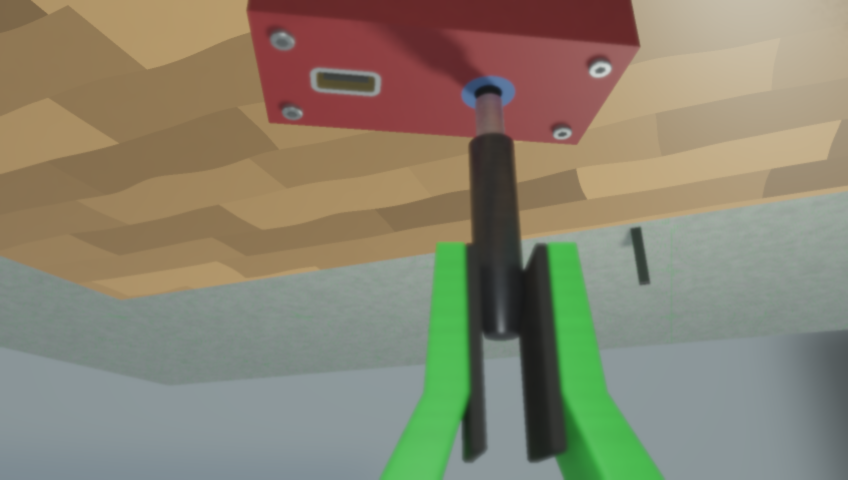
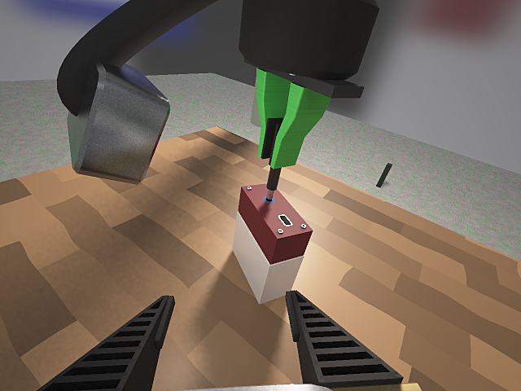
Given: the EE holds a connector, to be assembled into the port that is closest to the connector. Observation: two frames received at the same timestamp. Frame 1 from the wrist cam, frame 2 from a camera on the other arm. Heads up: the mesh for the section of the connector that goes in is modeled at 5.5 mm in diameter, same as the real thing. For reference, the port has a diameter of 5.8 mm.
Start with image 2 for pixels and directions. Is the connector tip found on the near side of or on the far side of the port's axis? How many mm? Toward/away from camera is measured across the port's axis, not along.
0 mm
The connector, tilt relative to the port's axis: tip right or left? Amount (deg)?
0.1° right
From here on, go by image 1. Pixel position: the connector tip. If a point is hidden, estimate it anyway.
(488, 99)
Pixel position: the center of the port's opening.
(488, 93)
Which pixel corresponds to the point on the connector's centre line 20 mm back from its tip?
(493, 186)
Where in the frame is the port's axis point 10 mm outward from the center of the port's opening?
(490, 135)
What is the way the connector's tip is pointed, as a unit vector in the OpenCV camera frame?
[0.00, -0.91, 0.41]
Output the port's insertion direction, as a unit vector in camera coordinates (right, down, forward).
[0.00, -0.91, 0.41]
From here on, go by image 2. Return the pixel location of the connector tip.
(269, 198)
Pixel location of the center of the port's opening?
(269, 199)
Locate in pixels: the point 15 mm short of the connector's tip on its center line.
(272, 183)
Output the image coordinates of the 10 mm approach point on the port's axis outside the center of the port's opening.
(271, 190)
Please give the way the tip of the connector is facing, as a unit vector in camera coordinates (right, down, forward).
[-0.15, 0.80, 0.59]
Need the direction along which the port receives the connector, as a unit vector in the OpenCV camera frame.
[-0.16, 0.80, 0.58]
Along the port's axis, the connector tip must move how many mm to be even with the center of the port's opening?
1 mm
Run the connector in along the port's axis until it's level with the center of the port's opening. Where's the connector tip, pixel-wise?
(269, 199)
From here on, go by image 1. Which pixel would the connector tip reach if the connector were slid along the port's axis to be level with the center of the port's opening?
(488, 93)
